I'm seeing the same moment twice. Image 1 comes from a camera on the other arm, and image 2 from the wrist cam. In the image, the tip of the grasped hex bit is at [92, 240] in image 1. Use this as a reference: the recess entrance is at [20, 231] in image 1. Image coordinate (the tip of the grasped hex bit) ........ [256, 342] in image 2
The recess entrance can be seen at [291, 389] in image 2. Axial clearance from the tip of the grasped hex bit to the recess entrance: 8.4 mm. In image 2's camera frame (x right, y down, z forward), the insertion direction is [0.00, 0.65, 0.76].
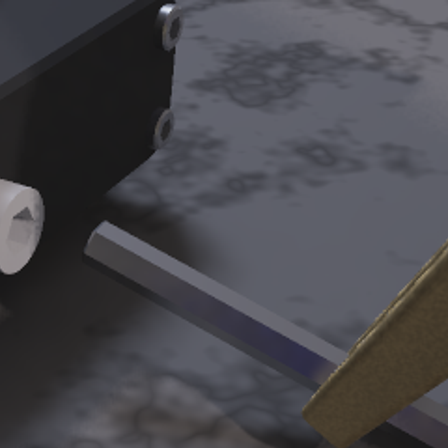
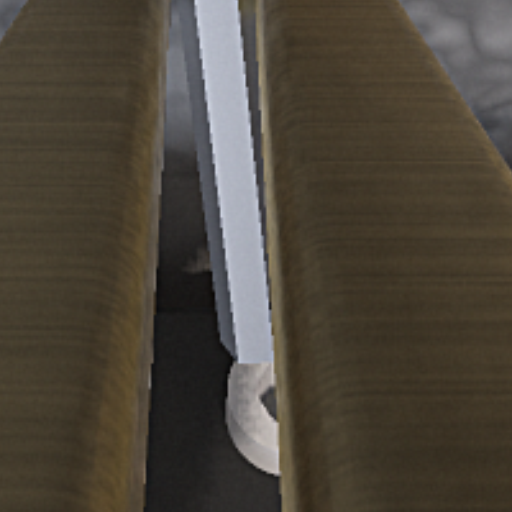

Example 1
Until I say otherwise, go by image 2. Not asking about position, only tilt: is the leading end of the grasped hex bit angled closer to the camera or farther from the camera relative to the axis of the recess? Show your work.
Leading end at [256, 342]
30 mm back along its center line: [223, 40]
If it were straight, that would be at [266, 136]
The difference has a component of 104.1 px farther from the camera
At about 12.34 px/mm, that's 104.1 / 12.34 = 8.4 mm
Its back end leans asin(8.4 / 30) = 16° that way, so its leading end points closer to the camera
Final answer: Closer

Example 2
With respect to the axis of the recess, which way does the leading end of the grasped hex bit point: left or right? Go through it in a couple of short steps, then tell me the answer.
Leading end at [256, 342]
30 mm back along its center line: [223, 40]
If it were straight, that would be at [266, 136]
The difference has a component of 52.7 px left
At about 14.9 px/mm, that's 52.7 / 14.9 = 3.5 mm
Its back end leans asin(3.5 / 30) = 7° that way, so its leading end points right
Final answer: Right

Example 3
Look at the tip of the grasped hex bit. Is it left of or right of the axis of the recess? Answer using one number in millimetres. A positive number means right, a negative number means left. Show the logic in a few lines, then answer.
Leading end at [256, 342], recess at [291, 389]
Gap along the axis ≈ 8.4 mm
Pushed straight in, it lands at [254, 387]
Its miss has a component of 37.2 px left
Scale that way ≈ 11.99 px/mm
Offset = 37.2 / 11.99 = 3.1 mm
Final answer: -3.1
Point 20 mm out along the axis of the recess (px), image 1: [164, 277]
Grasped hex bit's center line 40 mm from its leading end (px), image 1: [389, 405]
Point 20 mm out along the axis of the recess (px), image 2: [301, 275]
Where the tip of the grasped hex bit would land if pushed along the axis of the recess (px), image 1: [34, 222]

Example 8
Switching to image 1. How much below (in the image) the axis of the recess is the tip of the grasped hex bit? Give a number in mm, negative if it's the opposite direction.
-1.5

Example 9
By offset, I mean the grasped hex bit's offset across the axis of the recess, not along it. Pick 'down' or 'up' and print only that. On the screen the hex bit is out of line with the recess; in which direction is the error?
up
